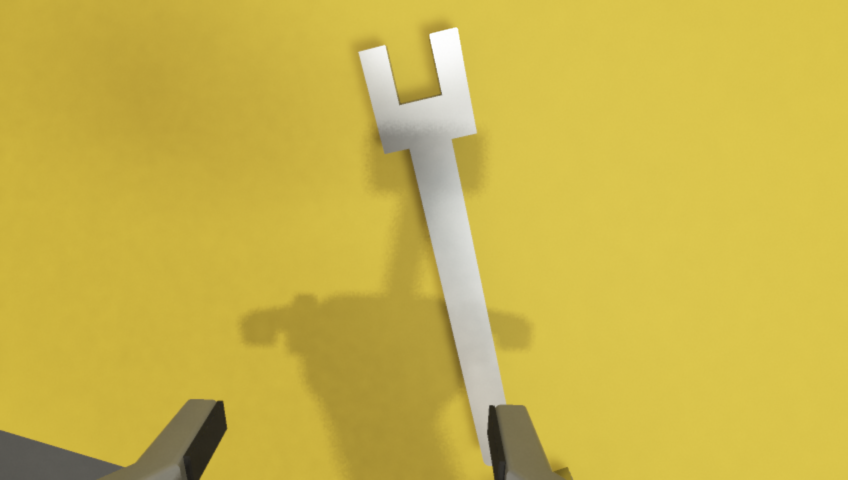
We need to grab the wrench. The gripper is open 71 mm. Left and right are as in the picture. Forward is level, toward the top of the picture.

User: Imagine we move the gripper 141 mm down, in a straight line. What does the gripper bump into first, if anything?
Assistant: The wrench

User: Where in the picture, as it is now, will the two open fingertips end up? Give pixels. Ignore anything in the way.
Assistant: (326, 238) and (458, 240)
